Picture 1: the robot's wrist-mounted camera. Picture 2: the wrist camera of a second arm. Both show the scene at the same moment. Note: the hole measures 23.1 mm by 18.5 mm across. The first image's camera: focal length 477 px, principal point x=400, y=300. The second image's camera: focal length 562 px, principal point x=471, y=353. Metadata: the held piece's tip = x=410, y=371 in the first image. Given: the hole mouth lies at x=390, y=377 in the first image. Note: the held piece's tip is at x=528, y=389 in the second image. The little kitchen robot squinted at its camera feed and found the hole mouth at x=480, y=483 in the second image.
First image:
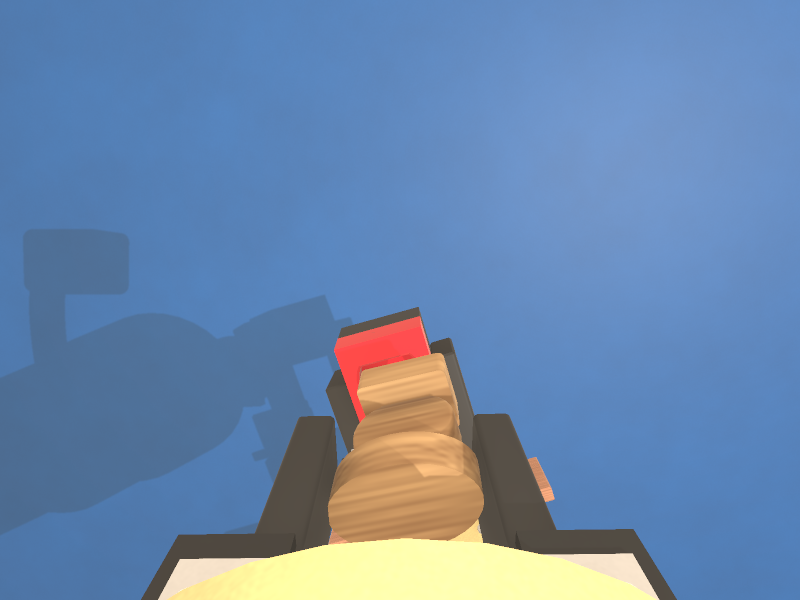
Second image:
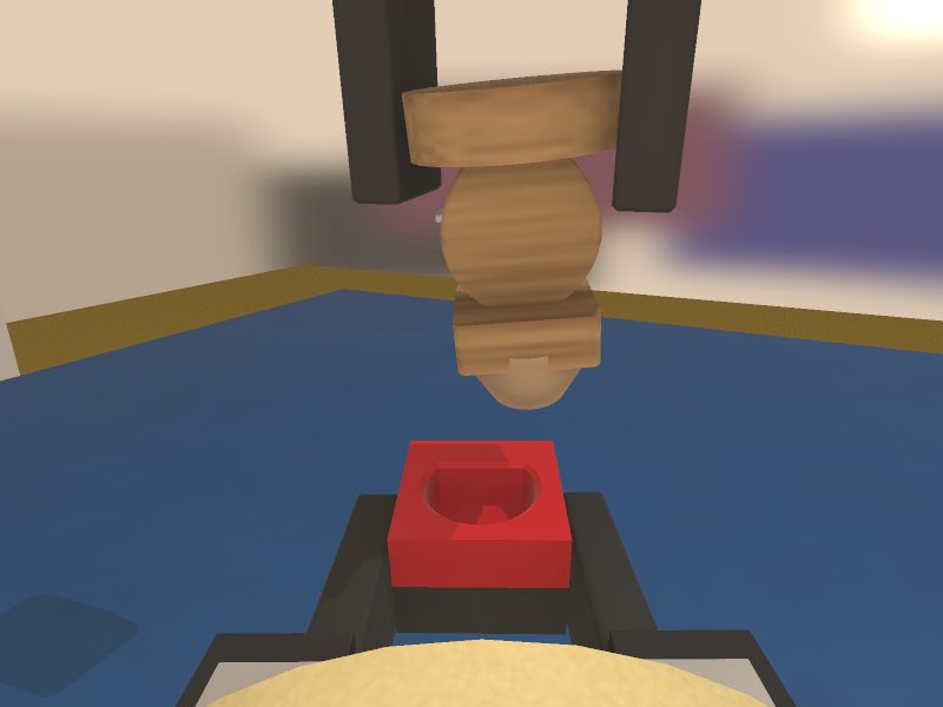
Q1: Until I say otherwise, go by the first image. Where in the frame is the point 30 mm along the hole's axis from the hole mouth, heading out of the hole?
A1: x=387, y=420

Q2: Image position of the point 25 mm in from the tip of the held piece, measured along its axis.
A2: x=408, y=418

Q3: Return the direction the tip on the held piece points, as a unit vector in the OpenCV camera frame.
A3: [0.04, -0.39, 0.92]

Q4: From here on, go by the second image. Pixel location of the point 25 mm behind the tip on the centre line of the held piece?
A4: x=522, y=275

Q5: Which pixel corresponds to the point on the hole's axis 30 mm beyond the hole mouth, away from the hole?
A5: x=478, y=349

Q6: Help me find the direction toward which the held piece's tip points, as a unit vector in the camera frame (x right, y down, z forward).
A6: [0.09, 0.88, 0.47]

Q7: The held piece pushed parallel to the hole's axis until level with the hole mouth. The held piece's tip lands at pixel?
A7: x=526, y=460

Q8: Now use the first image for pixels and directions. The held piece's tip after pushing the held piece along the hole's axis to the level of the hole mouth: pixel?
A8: x=409, y=351

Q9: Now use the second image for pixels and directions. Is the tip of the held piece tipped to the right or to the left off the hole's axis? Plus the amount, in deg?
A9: 3.9° right

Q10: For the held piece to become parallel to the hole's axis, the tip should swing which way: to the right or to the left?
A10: Left

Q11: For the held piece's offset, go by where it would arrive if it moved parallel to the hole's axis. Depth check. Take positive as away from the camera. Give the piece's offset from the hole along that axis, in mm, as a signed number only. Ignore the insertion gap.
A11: +8.6

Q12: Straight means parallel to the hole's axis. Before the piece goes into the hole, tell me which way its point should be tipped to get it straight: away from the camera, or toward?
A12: Toward

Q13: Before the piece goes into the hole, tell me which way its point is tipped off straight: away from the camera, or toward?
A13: Away

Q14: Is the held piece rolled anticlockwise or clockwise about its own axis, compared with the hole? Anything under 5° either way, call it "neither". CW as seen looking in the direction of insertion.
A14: neither

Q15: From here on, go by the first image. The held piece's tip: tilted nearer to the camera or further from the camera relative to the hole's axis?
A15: Nearer

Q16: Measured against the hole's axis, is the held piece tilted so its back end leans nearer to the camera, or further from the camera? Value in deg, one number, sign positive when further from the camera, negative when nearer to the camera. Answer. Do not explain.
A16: 6.0

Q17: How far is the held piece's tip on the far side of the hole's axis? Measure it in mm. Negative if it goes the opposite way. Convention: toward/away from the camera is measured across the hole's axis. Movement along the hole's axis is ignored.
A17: -10.9
